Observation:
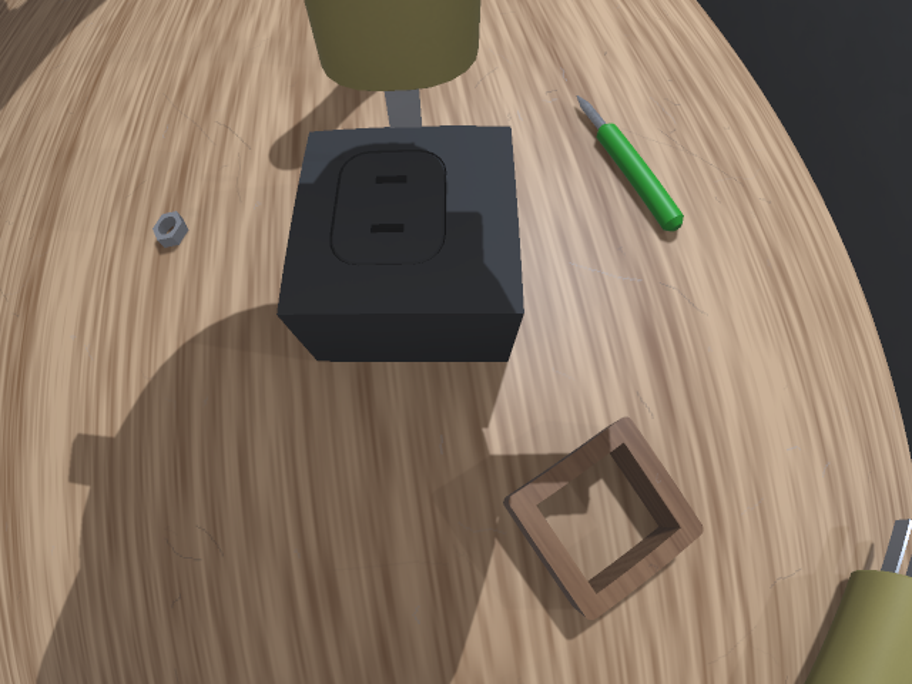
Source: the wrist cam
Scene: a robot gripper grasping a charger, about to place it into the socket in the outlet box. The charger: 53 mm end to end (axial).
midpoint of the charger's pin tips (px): (407, 104)
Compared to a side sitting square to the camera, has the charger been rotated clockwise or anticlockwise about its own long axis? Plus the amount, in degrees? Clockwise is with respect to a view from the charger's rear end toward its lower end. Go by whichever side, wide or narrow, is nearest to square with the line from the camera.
7° clockwise
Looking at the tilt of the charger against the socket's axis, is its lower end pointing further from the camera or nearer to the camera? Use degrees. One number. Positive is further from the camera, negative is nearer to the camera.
0
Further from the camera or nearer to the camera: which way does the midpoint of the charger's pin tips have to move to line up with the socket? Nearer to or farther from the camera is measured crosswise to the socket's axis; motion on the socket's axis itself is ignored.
nearer
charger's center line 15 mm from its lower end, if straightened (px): (401, 49)
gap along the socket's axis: 13 mm
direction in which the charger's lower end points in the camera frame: [0.00, 0.32, 0.95]
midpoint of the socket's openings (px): (389, 202)
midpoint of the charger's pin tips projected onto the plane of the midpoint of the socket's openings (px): (412, 145)
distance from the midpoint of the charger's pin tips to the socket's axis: 17 mm
